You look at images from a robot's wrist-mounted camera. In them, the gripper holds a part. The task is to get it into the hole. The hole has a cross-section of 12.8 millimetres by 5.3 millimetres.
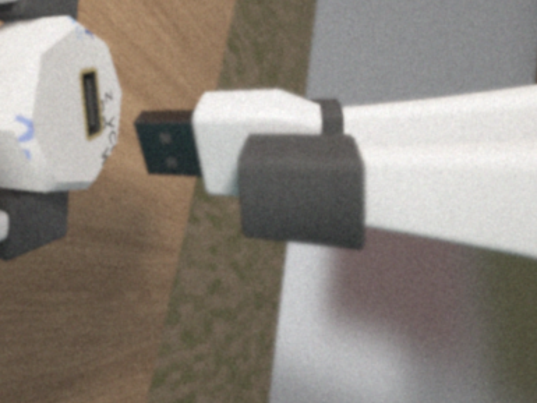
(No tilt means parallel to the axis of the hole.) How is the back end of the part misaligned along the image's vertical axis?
Tilted up

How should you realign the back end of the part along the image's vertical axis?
Tilt it down

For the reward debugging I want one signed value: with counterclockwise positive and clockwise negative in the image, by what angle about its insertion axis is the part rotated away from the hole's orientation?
17°

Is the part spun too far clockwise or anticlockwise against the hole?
anticlockwise

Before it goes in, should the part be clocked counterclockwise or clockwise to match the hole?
clockwise

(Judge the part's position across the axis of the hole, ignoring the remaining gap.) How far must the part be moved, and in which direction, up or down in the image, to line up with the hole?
7 mm up

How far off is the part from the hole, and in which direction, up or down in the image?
7 mm down

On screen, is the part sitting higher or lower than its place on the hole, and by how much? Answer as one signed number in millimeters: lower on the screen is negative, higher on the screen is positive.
-7 mm

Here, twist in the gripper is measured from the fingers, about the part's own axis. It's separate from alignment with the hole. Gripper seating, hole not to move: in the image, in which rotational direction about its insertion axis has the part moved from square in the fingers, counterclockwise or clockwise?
Counterclockwise

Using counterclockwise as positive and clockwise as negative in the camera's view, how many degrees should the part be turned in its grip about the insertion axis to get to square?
-15°

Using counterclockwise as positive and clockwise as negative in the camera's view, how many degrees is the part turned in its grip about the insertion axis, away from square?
+15°
